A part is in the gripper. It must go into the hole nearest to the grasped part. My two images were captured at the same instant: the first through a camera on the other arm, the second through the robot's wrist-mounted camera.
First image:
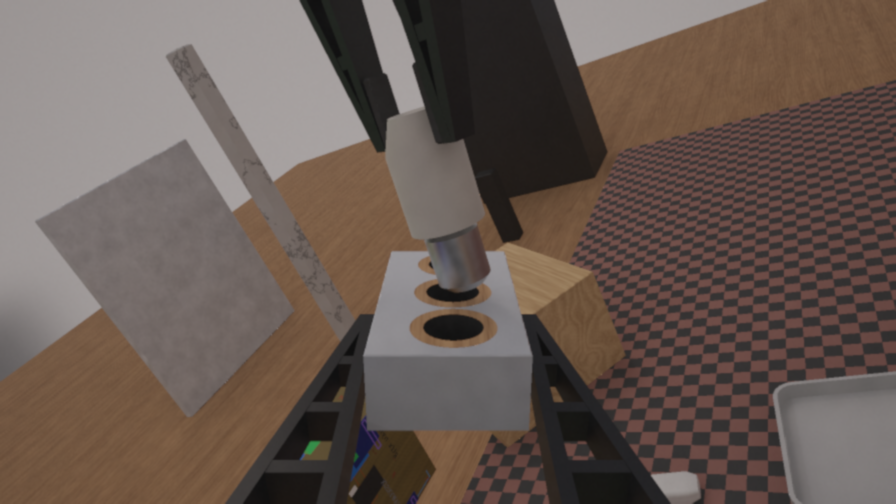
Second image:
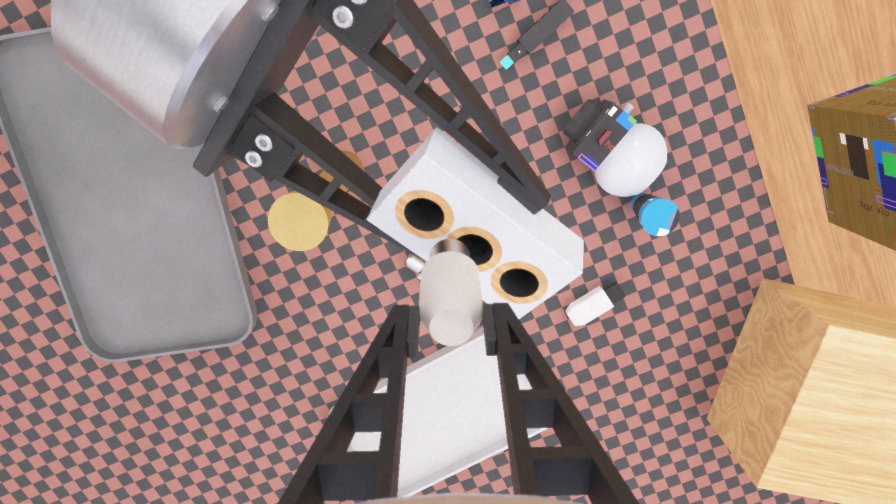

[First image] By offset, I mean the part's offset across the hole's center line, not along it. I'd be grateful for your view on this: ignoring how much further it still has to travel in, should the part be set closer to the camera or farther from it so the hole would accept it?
farther
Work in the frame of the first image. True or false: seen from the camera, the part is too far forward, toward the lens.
True
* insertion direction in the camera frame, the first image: [0.00, 0.95, 0.32]
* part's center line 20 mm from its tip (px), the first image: (439, 197)
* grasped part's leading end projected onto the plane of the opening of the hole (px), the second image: (452, 245)
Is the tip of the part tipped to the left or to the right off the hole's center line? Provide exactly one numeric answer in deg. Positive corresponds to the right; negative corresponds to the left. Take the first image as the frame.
17
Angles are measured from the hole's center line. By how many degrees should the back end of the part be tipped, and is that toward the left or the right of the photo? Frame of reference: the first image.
17°, toward the right.
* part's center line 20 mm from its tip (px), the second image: (450, 288)
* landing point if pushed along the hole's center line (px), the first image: (466, 301)
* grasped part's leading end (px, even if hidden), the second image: (449, 253)
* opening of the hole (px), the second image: (472, 249)
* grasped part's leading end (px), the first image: (467, 283)
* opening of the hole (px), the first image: (452, 291)
